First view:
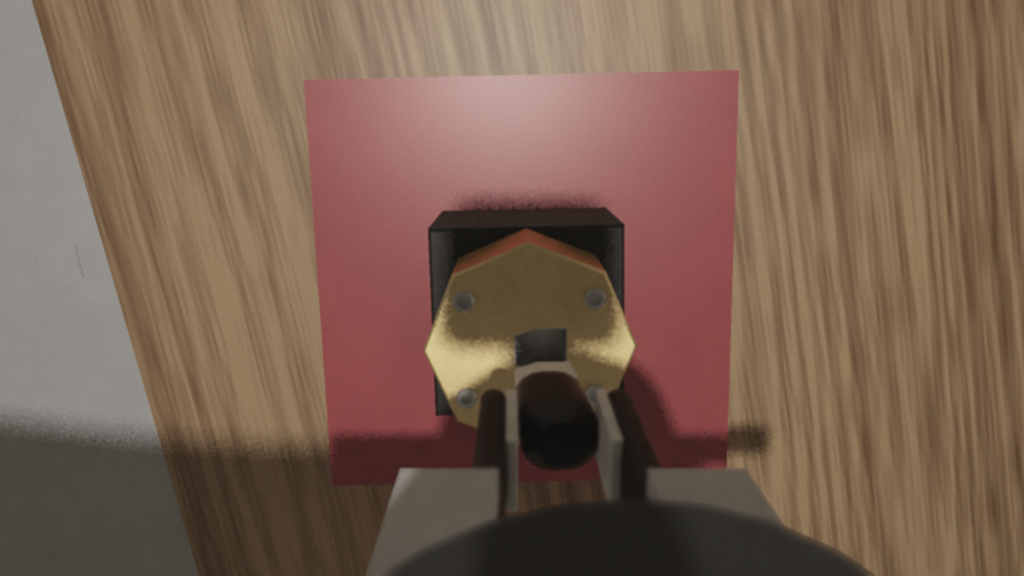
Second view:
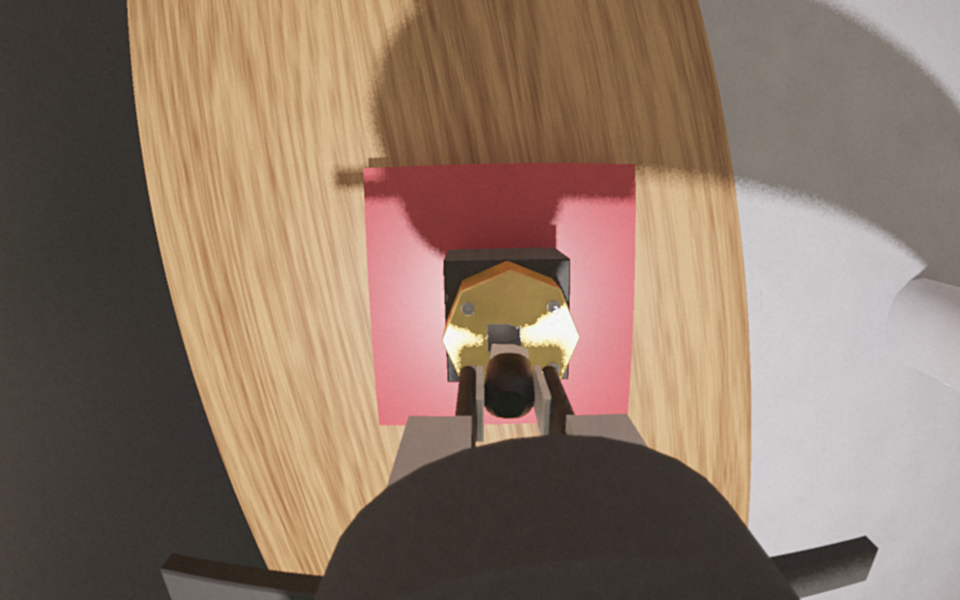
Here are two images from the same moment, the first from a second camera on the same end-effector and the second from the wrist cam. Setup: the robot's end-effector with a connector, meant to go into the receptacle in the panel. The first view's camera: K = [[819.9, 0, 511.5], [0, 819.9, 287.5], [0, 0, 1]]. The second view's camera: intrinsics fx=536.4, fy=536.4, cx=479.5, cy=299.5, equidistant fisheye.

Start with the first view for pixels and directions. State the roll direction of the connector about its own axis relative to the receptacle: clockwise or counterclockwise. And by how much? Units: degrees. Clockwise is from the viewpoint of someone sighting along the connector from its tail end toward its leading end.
1° clockwise
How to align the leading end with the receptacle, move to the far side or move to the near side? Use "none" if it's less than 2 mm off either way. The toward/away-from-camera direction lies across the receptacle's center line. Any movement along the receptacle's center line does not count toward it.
none
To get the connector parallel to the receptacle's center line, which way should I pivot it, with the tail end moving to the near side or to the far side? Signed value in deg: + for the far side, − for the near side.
1
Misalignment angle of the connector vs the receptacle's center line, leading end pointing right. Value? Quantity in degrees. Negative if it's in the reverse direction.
-4
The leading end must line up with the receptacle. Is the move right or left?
Right
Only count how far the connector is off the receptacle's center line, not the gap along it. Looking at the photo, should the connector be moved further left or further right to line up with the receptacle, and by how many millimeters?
Further right, 1 mm
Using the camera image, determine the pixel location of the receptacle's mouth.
(540, 350)
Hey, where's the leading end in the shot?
(542, 384)
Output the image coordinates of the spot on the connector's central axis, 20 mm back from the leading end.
(550, 407)
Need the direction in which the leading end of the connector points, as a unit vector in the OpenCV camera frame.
[-0.06, -0.16, 0.98]
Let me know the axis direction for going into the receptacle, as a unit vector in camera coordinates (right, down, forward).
[0.00, -0.20, 0.98]
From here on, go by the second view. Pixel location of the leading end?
(509, 358)
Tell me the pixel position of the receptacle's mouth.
(504, 338)
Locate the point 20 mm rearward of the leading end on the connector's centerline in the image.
(509, 376)
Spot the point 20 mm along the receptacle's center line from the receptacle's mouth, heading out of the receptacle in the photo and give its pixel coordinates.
(506, 350)
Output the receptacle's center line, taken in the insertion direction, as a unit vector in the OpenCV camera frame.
[0.00, -0.20, 0.98]
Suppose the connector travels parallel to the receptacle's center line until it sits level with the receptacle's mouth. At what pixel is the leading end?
(506, 337)
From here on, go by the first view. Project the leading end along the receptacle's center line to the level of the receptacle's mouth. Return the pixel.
(538, 350)
